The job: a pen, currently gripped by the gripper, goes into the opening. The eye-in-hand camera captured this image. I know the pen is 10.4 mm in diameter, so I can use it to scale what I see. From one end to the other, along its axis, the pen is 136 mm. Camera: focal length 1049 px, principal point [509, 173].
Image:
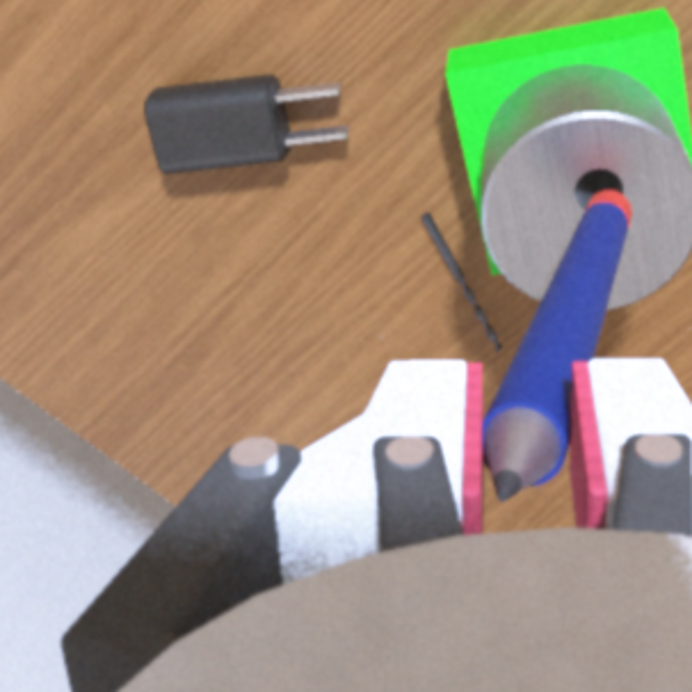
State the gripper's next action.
Tilt the pen's tail end 8° to the right and 15° further from the camera, pivoting on its leading end. Shift the pen 1.2 mm to the left and 3.1 mm nearer to the camera. Then slide it straight in.
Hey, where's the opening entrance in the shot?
[599, 191]
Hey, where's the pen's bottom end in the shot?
[609, 211]
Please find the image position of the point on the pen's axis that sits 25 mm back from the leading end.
[599, 237]
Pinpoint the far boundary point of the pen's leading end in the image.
[613, 229]
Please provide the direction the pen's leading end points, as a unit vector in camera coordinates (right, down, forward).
[0.17, -0.18, 0.97]
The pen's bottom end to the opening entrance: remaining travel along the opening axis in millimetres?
5.6 mm
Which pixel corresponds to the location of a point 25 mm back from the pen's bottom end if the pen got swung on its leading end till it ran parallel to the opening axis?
[622, 263]
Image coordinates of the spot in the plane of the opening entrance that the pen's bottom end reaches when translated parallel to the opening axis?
[607, 201]
